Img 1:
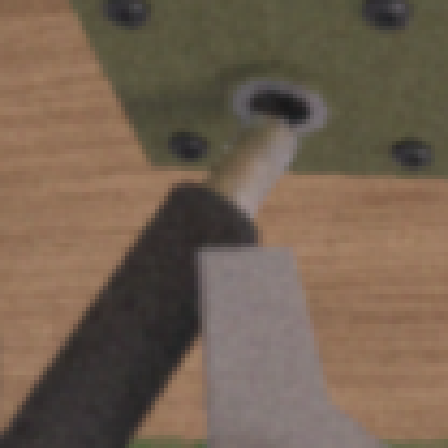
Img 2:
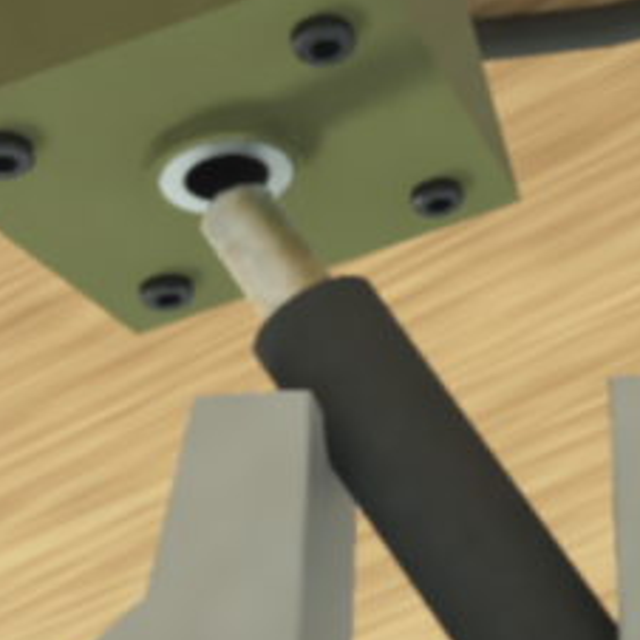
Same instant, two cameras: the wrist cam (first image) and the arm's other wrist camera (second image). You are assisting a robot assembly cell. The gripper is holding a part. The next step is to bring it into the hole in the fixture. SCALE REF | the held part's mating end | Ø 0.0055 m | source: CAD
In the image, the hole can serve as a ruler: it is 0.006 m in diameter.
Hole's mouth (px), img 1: (279, 108)
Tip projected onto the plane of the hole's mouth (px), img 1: (280, 108)
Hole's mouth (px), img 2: (227, 177)
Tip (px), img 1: (276, 128)

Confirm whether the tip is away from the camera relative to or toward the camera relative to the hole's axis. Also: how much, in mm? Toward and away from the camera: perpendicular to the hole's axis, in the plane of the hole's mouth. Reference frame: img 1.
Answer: 0.1 mm away
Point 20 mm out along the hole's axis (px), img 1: (242, 299)
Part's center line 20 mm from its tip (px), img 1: (162, 295)
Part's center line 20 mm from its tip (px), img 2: (384, 420)
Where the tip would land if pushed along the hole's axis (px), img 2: (226, 177)
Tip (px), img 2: (231, 203)

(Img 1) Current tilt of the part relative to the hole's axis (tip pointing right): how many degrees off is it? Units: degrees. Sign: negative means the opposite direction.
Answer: 20

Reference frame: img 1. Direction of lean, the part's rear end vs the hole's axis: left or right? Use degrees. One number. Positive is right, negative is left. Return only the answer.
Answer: -20
